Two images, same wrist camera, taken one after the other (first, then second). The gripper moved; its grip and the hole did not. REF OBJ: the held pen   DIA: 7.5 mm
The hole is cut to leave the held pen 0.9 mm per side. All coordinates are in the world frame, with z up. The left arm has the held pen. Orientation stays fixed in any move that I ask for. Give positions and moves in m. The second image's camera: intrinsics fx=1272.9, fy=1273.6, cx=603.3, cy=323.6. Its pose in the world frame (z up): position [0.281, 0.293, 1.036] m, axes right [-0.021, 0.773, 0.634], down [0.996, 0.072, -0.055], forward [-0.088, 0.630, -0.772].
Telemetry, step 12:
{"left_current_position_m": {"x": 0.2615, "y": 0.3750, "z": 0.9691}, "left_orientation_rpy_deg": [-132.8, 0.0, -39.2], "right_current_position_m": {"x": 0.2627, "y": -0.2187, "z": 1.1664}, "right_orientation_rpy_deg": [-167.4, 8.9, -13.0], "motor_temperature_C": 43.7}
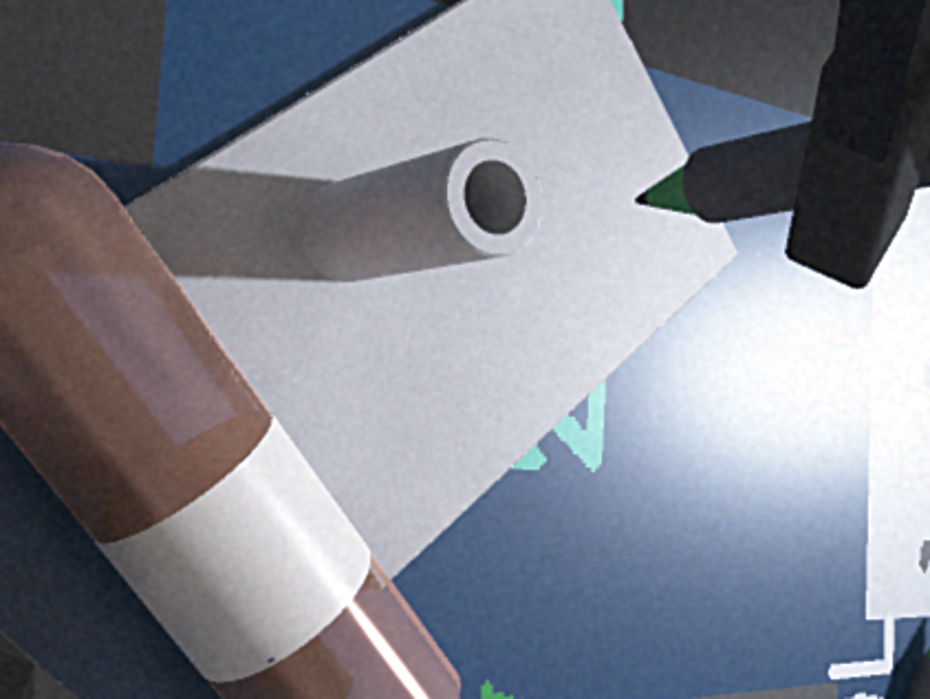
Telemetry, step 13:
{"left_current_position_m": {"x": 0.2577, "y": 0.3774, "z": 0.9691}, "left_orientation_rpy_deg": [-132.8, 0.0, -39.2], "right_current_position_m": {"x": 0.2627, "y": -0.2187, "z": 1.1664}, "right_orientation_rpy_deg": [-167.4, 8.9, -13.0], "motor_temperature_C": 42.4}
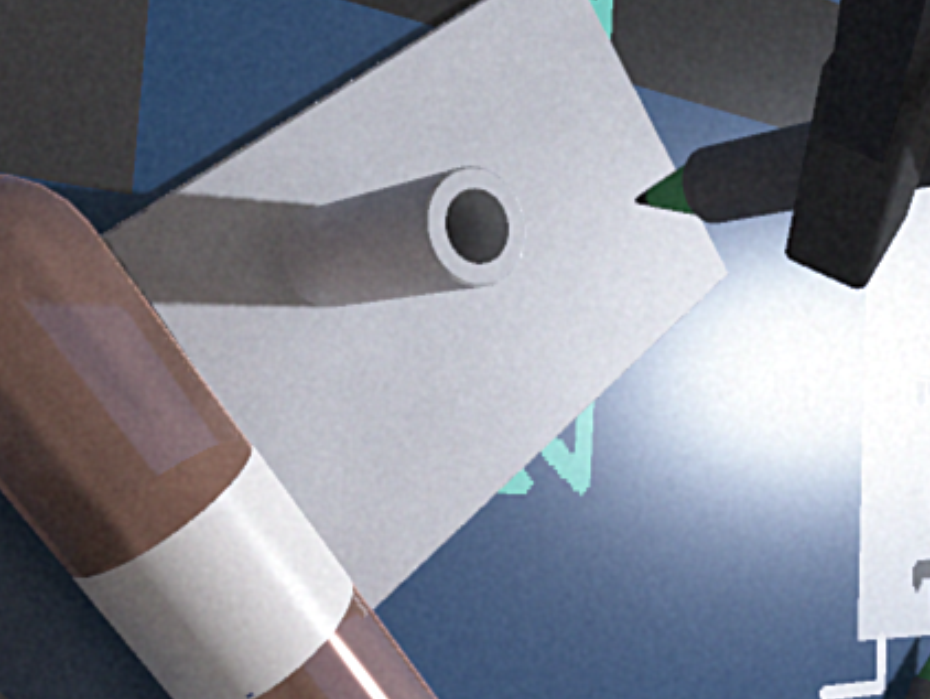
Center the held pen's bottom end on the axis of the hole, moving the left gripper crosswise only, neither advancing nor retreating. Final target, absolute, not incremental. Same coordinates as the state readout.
{"x": 0.2571, "y": 0.3771, "z": 0.9691}
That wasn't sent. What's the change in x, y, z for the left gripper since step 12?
{"x": -0.0038, "y": 0.0024, "z": 0.0000}
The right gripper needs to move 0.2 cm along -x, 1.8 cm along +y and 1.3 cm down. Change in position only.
{"x": -0.0020, "y": 0.0180, "z": -0.0130}
